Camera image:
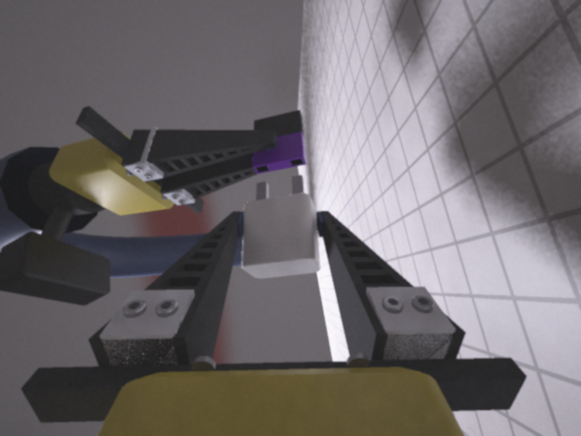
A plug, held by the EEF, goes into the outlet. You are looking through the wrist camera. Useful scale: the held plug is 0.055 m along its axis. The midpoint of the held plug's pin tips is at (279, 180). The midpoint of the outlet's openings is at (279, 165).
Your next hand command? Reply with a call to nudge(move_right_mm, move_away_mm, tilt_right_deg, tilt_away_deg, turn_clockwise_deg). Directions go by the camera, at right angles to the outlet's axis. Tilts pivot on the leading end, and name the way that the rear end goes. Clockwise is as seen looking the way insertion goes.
nudge(0.0, -0.1, 0, 0, 0)
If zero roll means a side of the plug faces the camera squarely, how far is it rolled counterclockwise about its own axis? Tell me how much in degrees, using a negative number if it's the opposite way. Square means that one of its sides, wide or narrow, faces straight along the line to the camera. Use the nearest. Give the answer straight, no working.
16
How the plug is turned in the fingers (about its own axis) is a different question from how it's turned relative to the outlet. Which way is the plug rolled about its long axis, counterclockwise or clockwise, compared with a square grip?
Counterclockwise
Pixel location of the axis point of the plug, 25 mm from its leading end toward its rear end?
(280, 217)
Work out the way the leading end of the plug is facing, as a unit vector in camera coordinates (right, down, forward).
[-0.04, -0.89, 0.46]
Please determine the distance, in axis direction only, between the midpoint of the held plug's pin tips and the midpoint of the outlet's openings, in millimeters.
10.9
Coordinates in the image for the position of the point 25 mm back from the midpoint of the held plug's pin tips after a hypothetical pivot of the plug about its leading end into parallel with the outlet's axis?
(280, 217)
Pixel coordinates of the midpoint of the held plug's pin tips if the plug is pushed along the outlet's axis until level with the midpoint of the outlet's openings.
(279, 165)
